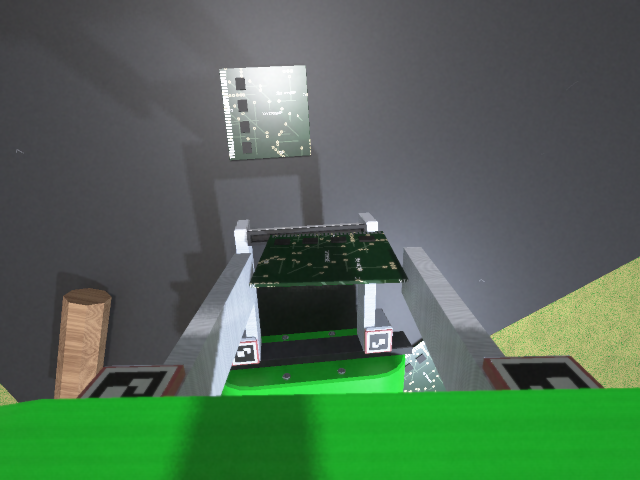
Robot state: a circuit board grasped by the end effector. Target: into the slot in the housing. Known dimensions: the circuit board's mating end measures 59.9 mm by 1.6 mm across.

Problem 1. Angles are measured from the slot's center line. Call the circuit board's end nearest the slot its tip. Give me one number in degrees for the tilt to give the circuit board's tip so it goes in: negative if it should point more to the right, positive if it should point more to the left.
+6°
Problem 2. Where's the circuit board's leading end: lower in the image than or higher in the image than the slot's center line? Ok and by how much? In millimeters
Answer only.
0.8 mm higher
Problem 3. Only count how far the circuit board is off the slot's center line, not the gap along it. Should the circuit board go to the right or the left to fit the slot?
It should go to the left.
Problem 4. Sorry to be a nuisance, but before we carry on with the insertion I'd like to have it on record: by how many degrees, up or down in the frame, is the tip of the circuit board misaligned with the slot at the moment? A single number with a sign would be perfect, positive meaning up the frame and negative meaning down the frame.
+14°
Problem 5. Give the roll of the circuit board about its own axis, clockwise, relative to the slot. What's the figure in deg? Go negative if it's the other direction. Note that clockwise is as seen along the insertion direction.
0
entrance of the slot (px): x=308, y=235
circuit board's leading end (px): x=326, y=234
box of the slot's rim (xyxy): [250, 228, 363, 242]
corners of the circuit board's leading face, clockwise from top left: x=272, y=235, x=380, y=230, x=380, y=233, x=272, y=237
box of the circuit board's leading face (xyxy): [272, 230, 380, 237]
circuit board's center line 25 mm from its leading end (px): x=326, y=251
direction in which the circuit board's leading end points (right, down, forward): [0.03, -0.34, 0.94]
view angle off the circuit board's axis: 18°
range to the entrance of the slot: 19.1 cm
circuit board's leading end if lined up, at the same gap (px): x=308, y=236
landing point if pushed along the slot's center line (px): x=325, y=233
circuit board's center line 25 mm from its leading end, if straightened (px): x=332, y=238
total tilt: 15°
